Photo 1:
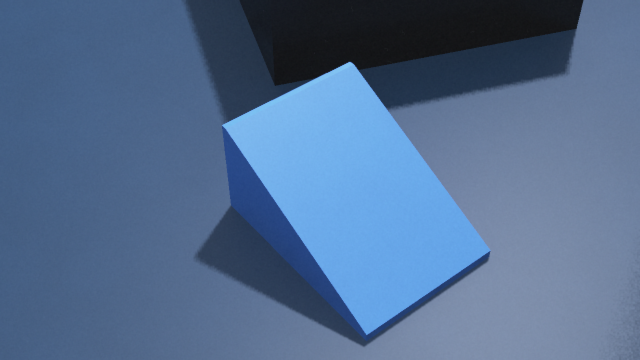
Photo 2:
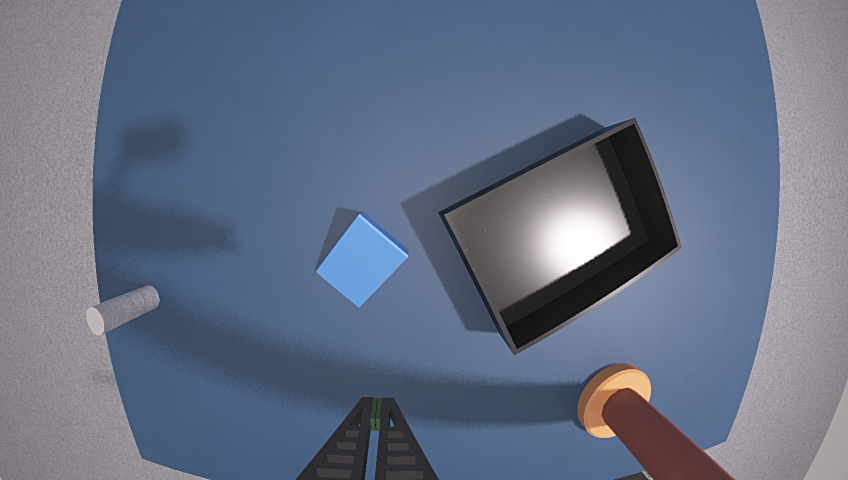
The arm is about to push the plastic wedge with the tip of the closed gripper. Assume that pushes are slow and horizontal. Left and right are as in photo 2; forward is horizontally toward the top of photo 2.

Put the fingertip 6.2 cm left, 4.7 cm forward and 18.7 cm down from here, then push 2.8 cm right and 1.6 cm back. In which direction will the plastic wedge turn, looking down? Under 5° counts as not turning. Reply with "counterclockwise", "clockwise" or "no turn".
no turn
